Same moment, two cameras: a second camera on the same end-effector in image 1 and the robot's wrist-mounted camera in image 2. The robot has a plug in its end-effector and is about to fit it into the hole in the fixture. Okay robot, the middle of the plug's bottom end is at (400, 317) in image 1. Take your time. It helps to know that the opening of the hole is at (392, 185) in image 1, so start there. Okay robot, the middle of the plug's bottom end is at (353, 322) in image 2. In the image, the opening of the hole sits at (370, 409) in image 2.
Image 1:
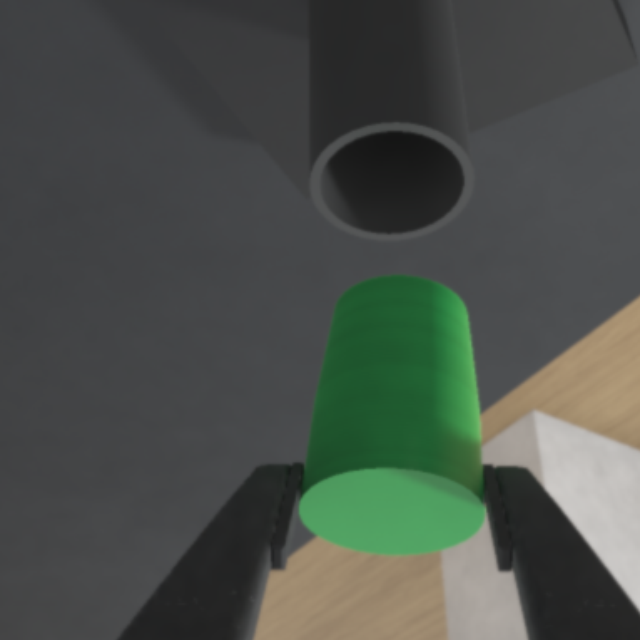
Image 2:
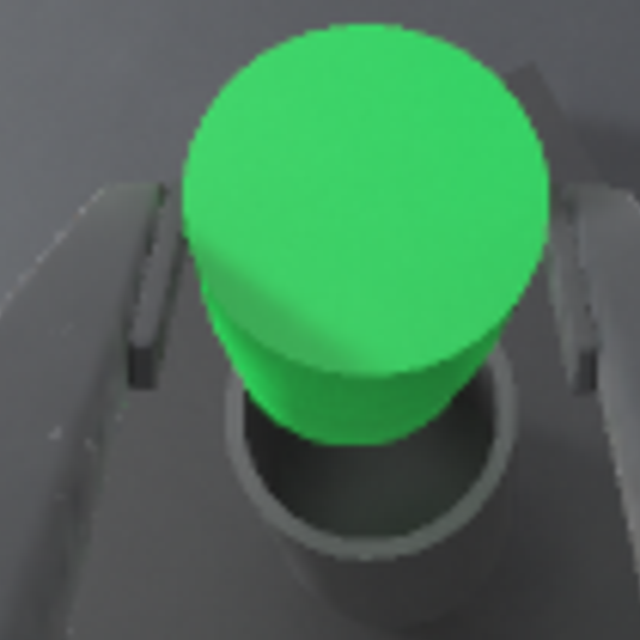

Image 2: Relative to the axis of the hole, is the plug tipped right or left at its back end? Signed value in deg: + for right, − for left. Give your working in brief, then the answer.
Leading end at (353, 322)
30 mm back along its center line: (362, 236)
If it were straight, that would be at (333, 240)
The difference has a component of 29.0 px right
At about 10.87 px/mm, that's 29.0 / 10.87 = 2.7 mm
Its back end leans asin(2.7 / 30) = 5° that way, so its leading end points left
Answer: 5
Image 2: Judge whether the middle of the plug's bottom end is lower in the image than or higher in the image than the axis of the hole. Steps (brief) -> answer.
Leading end at (353, 322), hole at (370, 409)
Gap along the axis ≈ 34.0 mm
Pushed straight in, it lands at (370, 394)
Its miss has a component of 14.5 px up in the image
Scale that way ≈ 8.42 px/mm
Offset = 14.5 / 8.42 = 1.7 mm
Answer: Higher
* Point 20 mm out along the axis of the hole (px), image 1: (397, 256)
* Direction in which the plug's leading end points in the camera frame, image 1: [0.02, -0.80, 0.59]
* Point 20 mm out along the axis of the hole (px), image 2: (360, 369)
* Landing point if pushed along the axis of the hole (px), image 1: (392, 190)
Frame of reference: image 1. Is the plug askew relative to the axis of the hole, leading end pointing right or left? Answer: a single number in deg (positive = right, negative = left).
5
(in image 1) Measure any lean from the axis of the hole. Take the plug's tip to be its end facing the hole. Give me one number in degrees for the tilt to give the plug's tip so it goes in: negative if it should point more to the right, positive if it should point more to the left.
+5°
